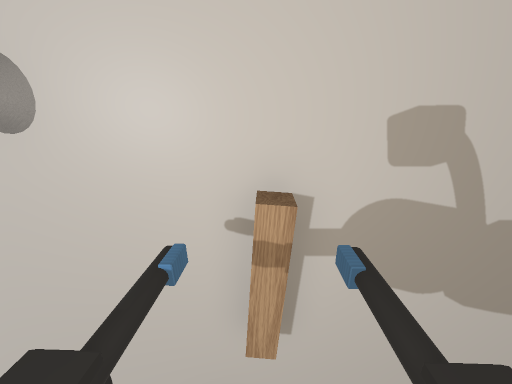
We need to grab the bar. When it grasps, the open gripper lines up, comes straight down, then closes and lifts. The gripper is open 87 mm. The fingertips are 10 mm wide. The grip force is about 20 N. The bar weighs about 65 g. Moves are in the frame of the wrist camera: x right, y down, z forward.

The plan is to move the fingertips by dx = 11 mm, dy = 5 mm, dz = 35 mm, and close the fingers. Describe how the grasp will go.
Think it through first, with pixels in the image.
Open fingertips: (217, 245) and (332, 246)
Their height above the table: 15 mm
Way in: clear.
The fingers overlap it by 12 mm from their tips.
Width at the pads: 27 mm
Once gripped, the pads press on it about 5° from head-on.
Weight: about 65 g
Center of mass: (267, 280), 35 mm horizontally from the middle of where it's gripped
The pads can hold that.
Answer: It's held firmly, and lifts cleanly.

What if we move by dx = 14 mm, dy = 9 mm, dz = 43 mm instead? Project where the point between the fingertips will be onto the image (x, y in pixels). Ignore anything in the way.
(276, 248)

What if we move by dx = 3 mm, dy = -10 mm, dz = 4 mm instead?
(264, 235)
